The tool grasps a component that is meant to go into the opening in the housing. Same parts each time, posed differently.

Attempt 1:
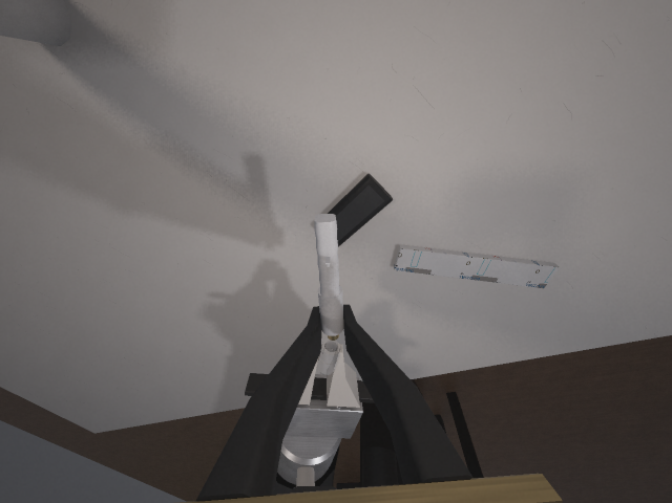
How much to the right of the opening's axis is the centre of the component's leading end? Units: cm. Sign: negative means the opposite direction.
-0.05
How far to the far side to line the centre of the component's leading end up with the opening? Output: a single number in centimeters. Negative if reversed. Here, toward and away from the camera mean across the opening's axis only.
0.15
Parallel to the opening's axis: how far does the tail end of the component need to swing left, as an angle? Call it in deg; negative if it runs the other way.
-13
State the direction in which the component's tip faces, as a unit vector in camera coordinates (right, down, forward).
[0.04, 0.88, 0.48]

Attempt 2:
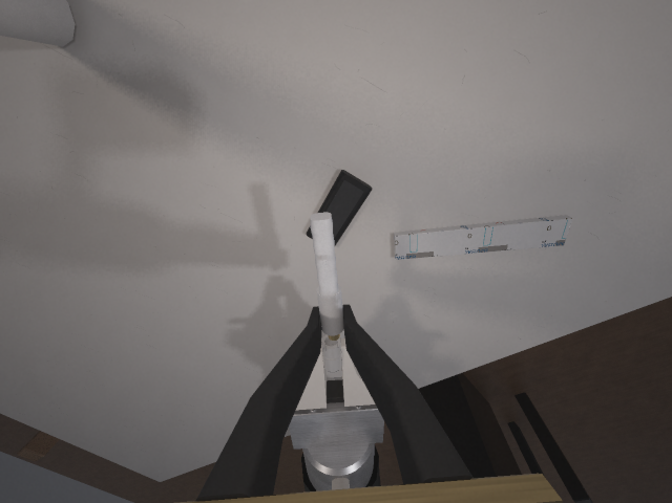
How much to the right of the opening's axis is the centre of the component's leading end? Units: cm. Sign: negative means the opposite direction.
0.21
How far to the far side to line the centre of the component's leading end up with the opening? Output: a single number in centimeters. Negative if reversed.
0.27
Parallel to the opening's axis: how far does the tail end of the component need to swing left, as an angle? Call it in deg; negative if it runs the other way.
-2
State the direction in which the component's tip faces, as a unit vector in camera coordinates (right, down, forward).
[0.08, 0.89, 0.45]

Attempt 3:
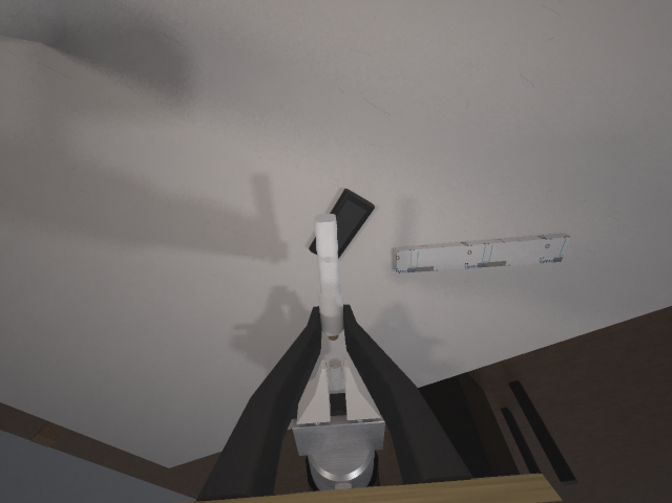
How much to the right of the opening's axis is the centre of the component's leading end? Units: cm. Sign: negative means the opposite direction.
0.00
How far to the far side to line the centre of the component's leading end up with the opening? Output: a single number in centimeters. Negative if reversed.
0.00
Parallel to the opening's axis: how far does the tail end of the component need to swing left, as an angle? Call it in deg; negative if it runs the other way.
0
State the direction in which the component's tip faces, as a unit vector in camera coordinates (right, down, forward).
[0.04, 0.88, 0.48]

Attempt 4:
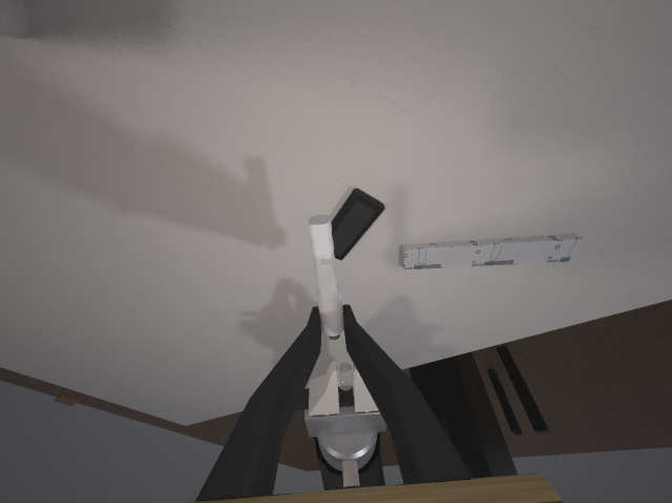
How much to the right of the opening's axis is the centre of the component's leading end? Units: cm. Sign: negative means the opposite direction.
-0.66
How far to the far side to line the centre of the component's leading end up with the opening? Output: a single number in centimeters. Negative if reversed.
-0.14
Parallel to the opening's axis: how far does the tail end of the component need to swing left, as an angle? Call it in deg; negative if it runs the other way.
-3
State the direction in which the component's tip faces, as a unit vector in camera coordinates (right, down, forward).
[0.08, 0.86, 0.50]

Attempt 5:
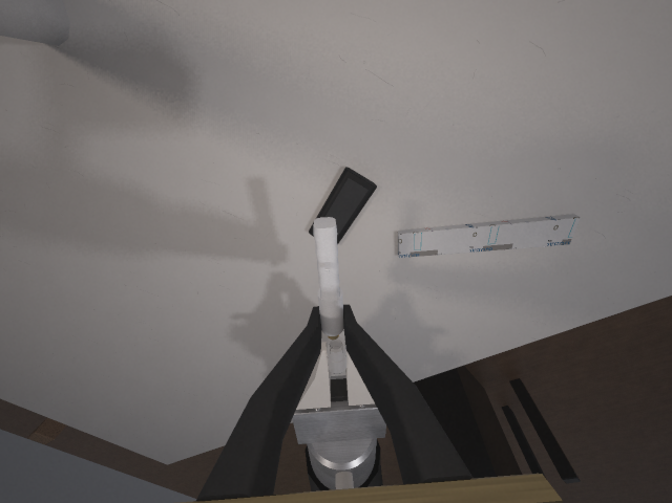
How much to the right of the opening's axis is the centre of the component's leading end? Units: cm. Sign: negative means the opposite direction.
-0.13
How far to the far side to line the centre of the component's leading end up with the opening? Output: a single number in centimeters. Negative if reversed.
0.00
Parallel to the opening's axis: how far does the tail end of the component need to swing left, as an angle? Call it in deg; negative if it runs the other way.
0
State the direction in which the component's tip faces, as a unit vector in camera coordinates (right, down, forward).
[0.04, 0.84, 0.54]

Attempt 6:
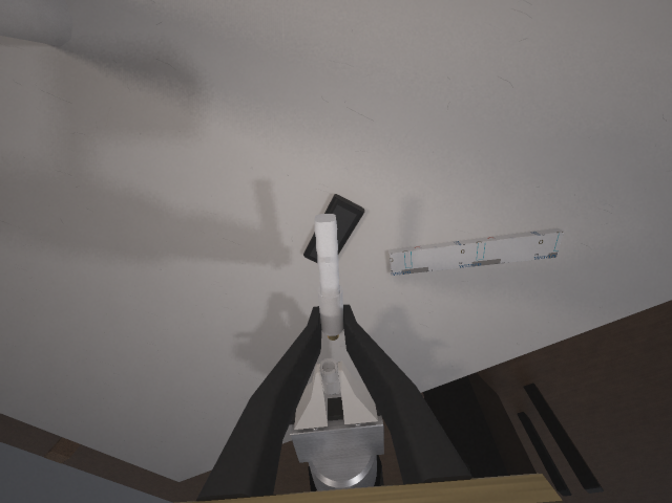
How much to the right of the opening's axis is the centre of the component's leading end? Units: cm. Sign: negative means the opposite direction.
0.61
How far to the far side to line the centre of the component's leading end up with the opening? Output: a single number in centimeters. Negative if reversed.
0.14
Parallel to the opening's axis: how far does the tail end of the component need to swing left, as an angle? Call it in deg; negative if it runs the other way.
2
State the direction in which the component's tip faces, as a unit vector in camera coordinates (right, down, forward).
[0.04, 0.88, 0.48]

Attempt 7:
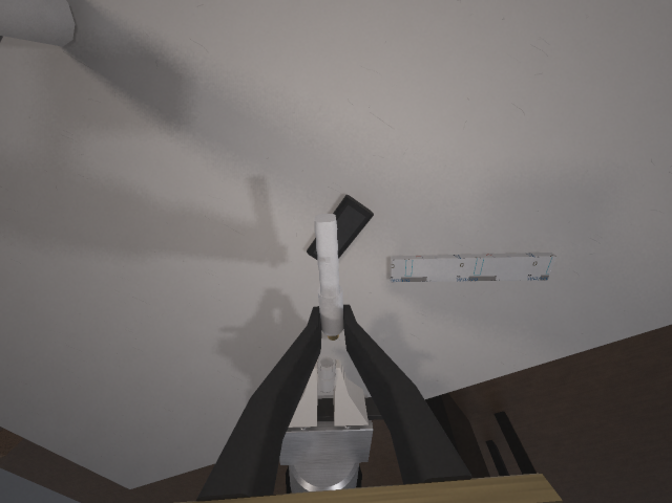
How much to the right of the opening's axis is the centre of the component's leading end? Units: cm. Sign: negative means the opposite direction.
0.37
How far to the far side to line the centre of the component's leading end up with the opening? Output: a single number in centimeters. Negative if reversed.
0.13
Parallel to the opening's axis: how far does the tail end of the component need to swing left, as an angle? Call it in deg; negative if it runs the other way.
-4
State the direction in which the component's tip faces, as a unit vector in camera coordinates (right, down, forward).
[0.04, 0.88, 0.48]

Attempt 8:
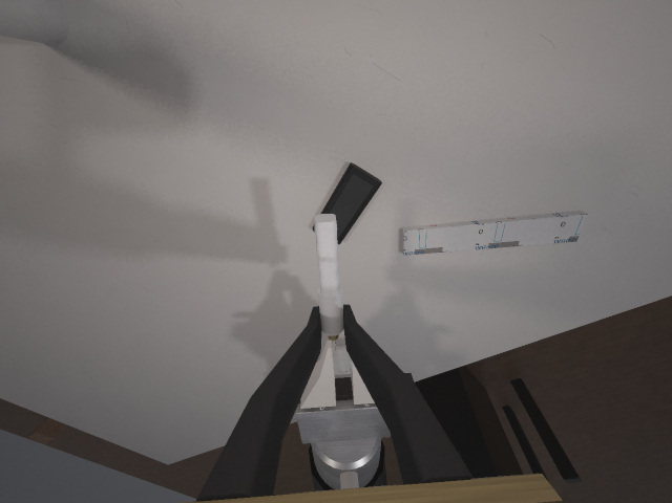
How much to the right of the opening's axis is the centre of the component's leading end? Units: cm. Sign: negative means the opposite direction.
-0.53
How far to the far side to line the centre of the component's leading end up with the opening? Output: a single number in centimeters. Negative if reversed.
-0.04
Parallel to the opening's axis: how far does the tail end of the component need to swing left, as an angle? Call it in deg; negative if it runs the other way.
0
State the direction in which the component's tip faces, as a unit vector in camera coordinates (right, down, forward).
[0.04, 0.88, 0.48]
